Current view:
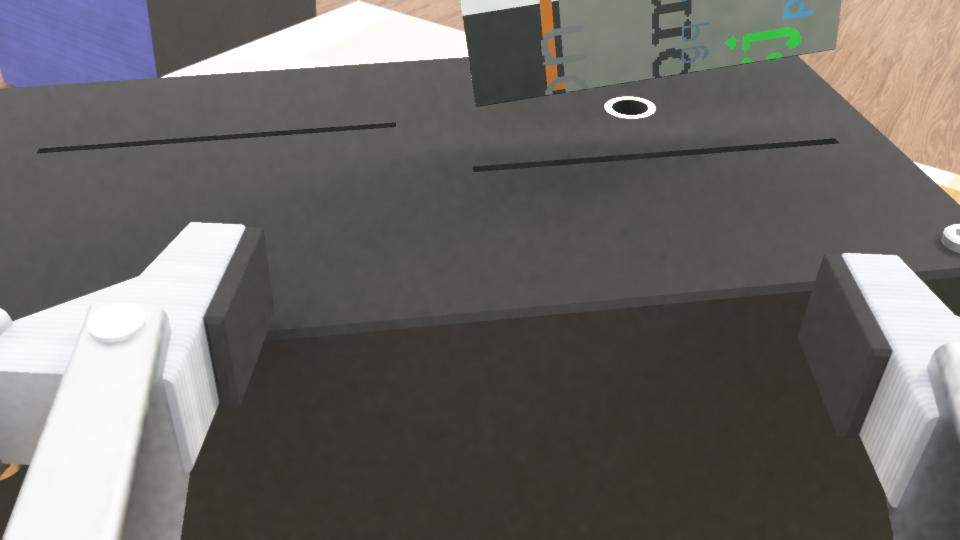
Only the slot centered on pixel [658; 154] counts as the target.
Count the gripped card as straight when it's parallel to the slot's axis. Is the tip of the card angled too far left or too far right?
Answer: Too far right

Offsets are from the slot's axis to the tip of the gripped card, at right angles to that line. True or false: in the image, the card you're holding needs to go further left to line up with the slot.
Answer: False

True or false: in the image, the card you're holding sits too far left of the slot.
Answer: True

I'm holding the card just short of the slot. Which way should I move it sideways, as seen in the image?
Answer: Right.

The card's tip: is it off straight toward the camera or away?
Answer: Away, by 2°.

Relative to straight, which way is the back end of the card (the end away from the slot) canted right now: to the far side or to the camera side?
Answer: Camera side

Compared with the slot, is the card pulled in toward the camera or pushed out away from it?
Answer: Pushed out

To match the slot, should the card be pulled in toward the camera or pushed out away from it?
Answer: Pulled in

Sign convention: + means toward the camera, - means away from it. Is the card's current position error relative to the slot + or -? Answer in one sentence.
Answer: The error is -.

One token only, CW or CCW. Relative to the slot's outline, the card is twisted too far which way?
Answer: CW

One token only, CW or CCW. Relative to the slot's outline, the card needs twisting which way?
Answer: CCW

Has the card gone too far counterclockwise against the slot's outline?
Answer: No
